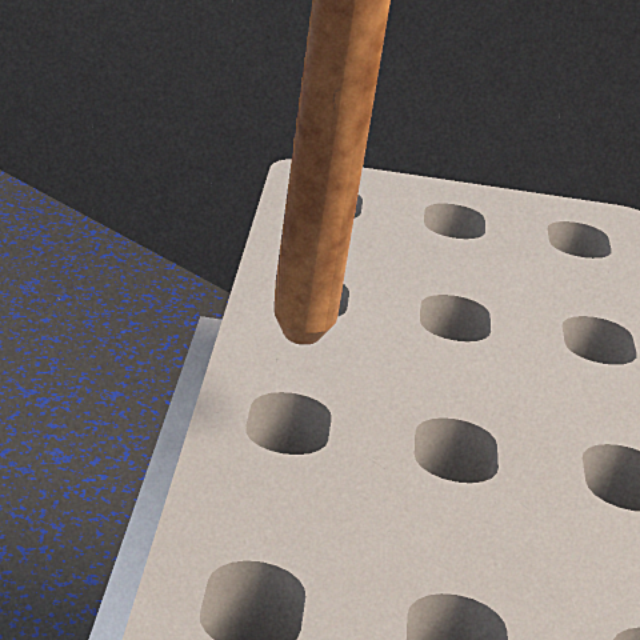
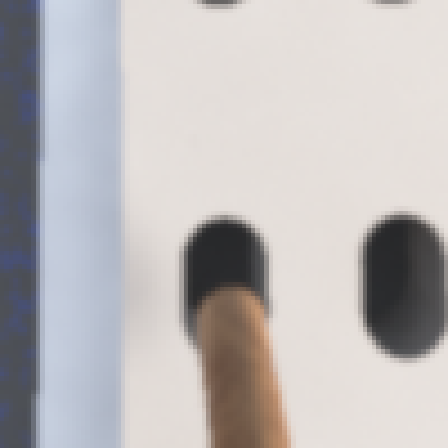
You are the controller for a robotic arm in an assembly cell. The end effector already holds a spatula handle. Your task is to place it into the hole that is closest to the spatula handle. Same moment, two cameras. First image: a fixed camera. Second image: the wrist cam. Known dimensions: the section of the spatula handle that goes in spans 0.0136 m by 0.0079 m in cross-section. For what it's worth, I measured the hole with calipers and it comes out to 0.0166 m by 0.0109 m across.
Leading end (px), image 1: (302, 325)
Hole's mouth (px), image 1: (289, 422)
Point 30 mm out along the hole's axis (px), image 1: (320, 212)
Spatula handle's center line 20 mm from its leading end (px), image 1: (322, 190)
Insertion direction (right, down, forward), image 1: [-0.10, 0.88, 0.47]
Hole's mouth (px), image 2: (225, 289)
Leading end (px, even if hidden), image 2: (231, 336)
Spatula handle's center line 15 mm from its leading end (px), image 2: (240, 391)
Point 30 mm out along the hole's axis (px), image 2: (239, 332)
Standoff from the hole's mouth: 15.7 mm
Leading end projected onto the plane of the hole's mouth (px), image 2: (224, 313)
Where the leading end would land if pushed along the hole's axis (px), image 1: (286, 432)
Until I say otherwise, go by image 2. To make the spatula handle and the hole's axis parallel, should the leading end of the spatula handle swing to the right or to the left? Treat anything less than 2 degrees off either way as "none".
none
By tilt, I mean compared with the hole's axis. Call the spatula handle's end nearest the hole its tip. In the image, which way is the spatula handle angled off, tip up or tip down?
Tip up
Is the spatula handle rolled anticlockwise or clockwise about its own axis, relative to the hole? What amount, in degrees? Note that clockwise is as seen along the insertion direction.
5 degrees anticlockwise
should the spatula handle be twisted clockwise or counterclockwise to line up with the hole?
clockwise
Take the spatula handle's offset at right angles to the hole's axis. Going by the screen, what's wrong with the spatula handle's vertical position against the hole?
It's low
